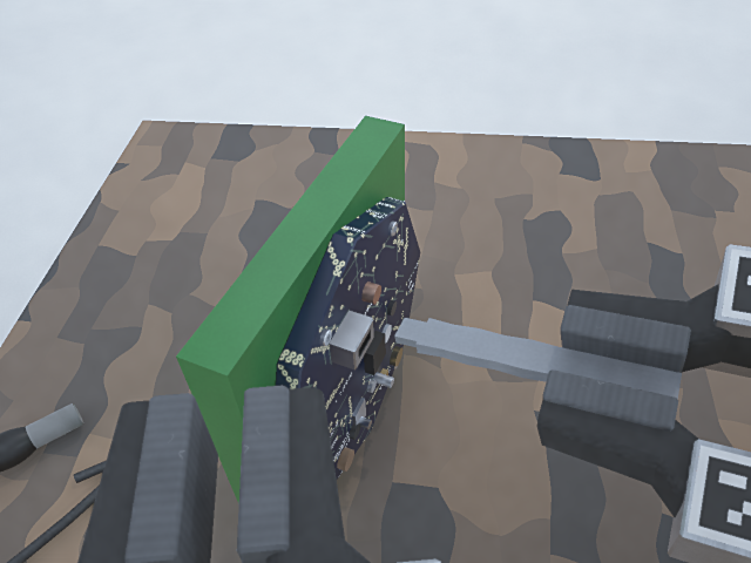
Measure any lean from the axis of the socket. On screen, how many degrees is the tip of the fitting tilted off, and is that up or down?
4.7°, down

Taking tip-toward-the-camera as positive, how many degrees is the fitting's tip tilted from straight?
-6.9 degrees

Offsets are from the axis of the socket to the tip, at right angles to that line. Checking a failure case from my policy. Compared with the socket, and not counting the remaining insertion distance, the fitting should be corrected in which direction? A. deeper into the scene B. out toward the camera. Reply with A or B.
A

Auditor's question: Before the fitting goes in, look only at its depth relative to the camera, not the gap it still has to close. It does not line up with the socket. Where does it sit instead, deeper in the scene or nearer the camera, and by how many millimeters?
Nearer the camera, 10 mm

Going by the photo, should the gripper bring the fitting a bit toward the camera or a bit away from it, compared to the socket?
A bit away from the camera, 10 mm.

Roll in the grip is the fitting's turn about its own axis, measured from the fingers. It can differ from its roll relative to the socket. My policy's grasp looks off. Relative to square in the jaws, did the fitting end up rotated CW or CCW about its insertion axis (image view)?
CW

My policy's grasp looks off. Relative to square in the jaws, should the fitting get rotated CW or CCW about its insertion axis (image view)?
CCW

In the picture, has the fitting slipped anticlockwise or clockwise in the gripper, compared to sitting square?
clockwise

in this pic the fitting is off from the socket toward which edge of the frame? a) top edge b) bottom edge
a
